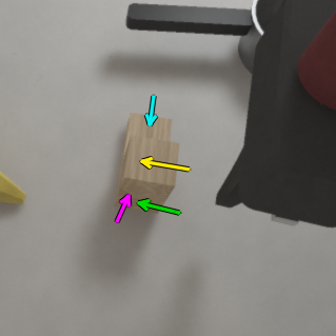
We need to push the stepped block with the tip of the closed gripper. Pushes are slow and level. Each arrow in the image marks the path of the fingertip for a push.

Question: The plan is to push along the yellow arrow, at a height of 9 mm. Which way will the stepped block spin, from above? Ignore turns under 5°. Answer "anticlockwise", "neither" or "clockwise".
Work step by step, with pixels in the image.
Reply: The push goes from [188, 169] to [142, 161].
In the image, it goes mostly left.
The center of mass is at [145, 166]. Projected to the push's height, it's at [142, 174].
The push's line passes above the center of mass.
Pushing left, above the center of mass, turns it counterclockwise.
Answer: anticlockwise
